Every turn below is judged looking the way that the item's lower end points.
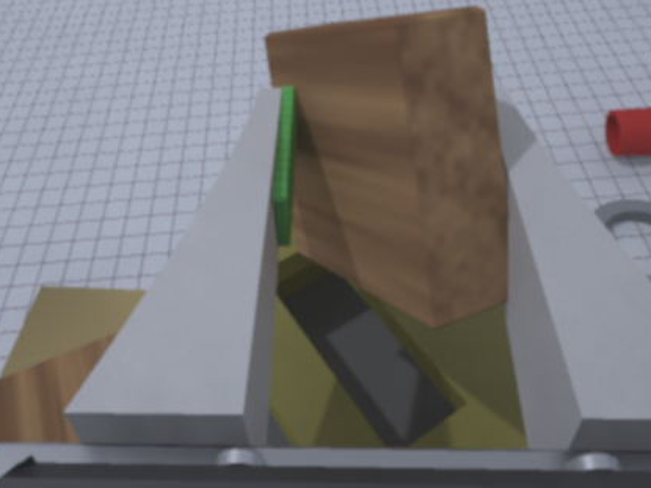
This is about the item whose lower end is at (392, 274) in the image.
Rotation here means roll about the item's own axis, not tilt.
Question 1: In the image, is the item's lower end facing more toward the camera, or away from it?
Away
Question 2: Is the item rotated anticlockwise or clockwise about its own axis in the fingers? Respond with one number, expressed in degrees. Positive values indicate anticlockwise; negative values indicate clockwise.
+29
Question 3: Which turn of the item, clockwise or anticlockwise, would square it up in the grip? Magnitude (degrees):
Clockwise, 29°
